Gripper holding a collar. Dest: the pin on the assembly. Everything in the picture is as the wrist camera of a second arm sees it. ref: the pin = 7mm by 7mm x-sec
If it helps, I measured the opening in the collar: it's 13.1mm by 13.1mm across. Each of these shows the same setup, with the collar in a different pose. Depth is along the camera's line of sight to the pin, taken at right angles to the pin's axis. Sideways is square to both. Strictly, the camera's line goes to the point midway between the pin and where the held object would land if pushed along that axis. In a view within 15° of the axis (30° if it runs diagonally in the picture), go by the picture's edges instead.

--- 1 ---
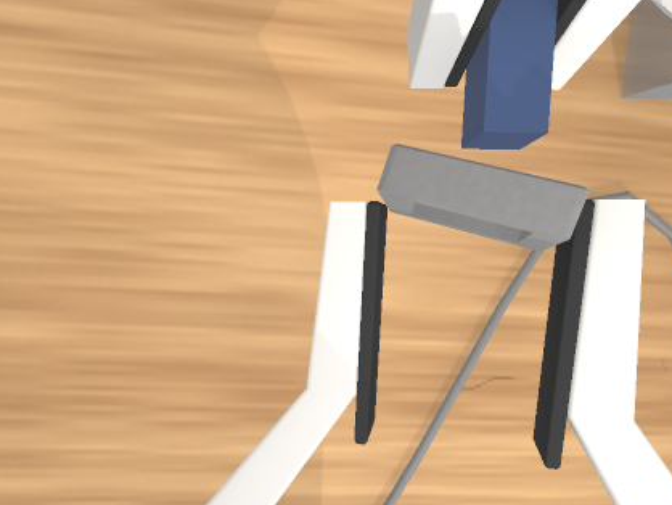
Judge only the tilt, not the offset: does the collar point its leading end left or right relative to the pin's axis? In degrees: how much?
Right, 16°
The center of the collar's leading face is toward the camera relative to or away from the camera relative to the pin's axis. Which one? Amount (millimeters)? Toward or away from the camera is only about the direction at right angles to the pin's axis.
Toward, 2.4 mm
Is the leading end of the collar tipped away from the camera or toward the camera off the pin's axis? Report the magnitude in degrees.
Toward, 1°
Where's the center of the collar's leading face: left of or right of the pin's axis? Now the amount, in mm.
Left, 2.0 mm
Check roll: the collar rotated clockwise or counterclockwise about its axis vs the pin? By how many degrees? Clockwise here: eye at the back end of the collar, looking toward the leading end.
Counterclockwise, 17°
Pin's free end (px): [502, 141]
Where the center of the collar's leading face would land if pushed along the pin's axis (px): [483, 137]

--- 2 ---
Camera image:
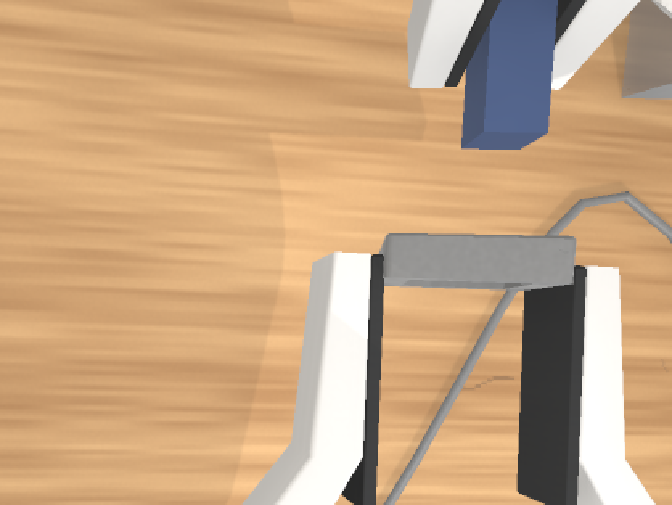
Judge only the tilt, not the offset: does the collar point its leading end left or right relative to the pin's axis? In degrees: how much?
Right, 1°
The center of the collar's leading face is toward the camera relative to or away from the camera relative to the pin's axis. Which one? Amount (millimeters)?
Away, 1.7 mm
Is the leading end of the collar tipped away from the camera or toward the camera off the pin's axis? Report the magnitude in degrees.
Away, 1°
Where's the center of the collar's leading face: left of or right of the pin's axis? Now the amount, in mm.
Left, 3.6 mm
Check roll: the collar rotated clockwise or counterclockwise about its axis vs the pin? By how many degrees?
Counterclockwise, 10°
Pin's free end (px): [502, 141]
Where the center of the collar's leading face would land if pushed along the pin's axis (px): [469, 147]

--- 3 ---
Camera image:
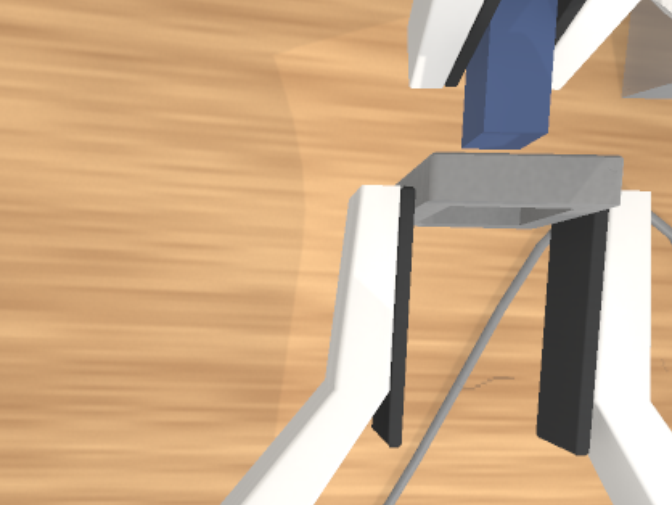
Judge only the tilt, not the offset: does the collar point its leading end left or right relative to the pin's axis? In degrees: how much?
0°
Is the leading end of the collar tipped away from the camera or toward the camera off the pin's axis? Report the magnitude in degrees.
0°
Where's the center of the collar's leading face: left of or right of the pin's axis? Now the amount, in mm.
Left, 1.0 mm
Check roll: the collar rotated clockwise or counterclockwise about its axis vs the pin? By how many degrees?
0°
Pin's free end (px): [502, 141]
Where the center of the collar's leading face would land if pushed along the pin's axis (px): [492, 141]
